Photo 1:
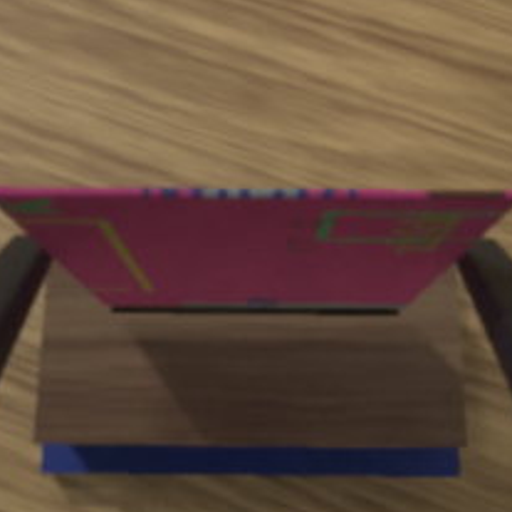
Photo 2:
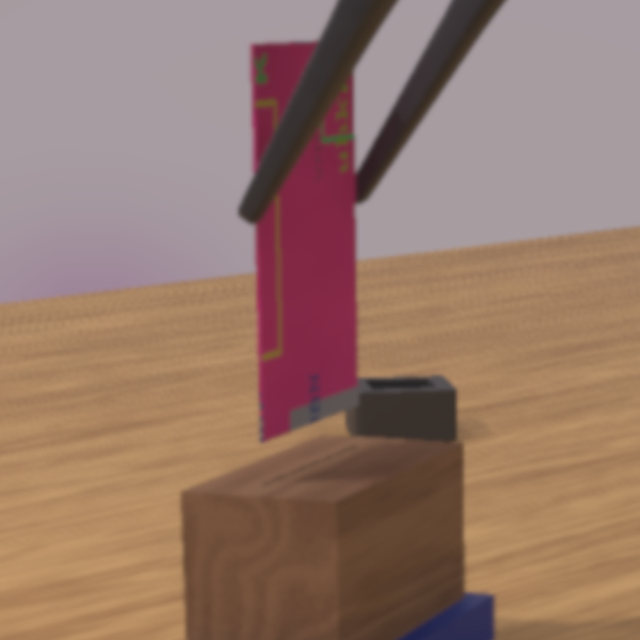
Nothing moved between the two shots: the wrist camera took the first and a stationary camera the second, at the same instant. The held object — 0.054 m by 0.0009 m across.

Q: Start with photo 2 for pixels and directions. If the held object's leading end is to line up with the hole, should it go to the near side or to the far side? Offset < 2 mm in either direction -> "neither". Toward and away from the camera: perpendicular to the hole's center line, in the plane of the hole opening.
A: neither
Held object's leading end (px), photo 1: [255, 304]
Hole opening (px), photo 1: [254, 310]
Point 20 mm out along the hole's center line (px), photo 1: [255, 295]
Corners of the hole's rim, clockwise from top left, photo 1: [116, 306], [393, 308], [393, 315], [116, 313]
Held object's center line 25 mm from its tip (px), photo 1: [254, 283]
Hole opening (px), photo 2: [312, 464]
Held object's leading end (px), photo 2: [311, 423]
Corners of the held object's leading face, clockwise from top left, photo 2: [262, 442], [352, 406], [356, 406], [266, 442]
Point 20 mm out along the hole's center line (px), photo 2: [310, 378]
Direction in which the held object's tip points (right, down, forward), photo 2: [0.01, 0.96, 0.27]
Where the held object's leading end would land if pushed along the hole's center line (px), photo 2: [312, 464]
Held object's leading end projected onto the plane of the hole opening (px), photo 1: [254, 310]
